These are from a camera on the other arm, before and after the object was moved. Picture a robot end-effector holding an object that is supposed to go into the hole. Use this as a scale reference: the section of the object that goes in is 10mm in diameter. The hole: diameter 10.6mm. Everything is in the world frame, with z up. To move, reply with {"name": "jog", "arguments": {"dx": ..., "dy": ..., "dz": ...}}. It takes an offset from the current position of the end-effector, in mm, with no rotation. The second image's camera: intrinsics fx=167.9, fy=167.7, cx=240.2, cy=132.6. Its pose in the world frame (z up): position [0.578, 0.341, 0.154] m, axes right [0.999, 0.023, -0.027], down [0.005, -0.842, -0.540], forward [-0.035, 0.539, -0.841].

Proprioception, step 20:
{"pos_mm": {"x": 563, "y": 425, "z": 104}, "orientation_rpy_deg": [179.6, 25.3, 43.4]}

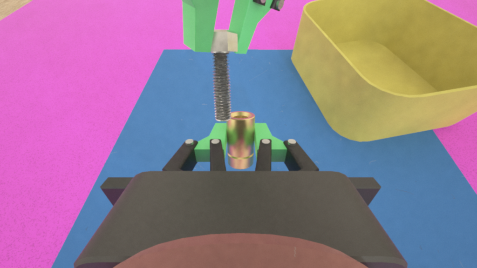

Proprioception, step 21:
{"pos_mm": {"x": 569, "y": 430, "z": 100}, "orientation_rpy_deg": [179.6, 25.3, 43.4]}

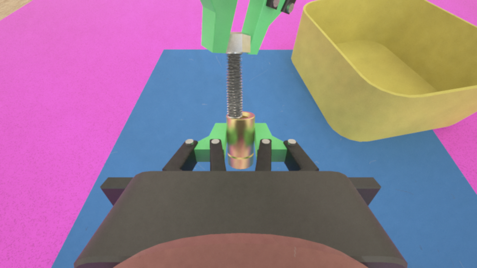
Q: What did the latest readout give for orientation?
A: [179.6, 25.3, 43.4]
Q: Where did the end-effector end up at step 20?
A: {"x": 563, "y": 425, "z": 104}
